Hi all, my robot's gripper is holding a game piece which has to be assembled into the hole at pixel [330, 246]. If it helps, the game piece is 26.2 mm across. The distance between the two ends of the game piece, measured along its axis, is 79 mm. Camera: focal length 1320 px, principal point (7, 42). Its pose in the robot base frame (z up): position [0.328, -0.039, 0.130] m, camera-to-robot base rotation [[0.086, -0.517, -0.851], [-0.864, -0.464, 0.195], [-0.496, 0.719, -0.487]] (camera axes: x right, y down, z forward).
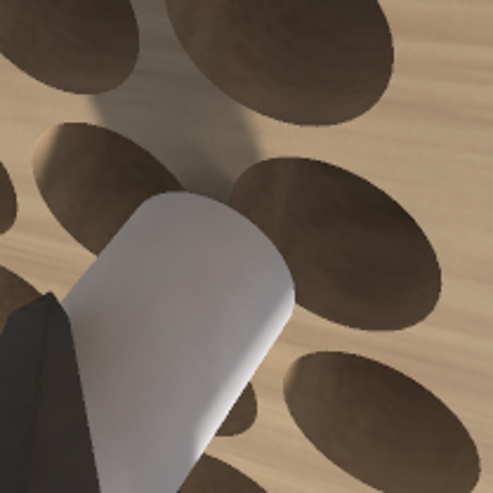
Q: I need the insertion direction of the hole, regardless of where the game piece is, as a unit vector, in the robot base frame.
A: [-0.17, -0.12, -0.98]
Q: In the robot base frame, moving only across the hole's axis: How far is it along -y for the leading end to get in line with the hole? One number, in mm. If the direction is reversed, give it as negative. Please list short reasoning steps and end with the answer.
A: Move right ≈ 11.8 mm, along [-0.01, -0.99, 0.12]
Move farther from the camera ≈ -15.3 mm, along [-0.99, 0.03, 0.17]
y: 11.8 × -0.99 + -15.3 × 0.03 = -12.1 mm
Final answer: 12.1
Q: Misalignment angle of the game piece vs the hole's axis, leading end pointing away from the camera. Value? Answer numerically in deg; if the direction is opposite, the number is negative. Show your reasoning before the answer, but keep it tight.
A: If it were straight, the game piece would be seen about 55° from end-on
It's seen about 51° from end-on
Its rear end leans 55 - 51 = 4° closer to the camera, so its leading end points farther from the camera
Final answer: 4
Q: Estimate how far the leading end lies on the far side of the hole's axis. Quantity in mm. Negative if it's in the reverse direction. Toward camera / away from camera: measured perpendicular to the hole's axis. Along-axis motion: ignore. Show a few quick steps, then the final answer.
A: Leading end at (211, 264), hole at (330, 246)
Gap along the axis ≈ 2.8 mm
Pushed straight in, it lands at (220, 251)
Its miss has a component of 66.7 px farther from the camera
Scale that way ≈ 4.35 px/mm
Offset = 66.7 / 4.35 = 15.3 mm
Final answer: 15.3
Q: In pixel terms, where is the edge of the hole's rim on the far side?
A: (290, 299)
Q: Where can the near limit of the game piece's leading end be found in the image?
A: (242, 215)
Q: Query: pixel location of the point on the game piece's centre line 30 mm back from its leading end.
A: (104, 409)
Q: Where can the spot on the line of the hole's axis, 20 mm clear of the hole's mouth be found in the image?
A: (262, 351)
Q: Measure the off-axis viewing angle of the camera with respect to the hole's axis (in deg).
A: 51°
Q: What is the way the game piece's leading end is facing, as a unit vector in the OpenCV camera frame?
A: [0.56, -0.52, 0.65]
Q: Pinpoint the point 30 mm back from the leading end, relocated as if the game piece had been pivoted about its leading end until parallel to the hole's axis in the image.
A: (100, 416)
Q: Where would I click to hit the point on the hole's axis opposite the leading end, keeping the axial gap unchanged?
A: (321, 260)
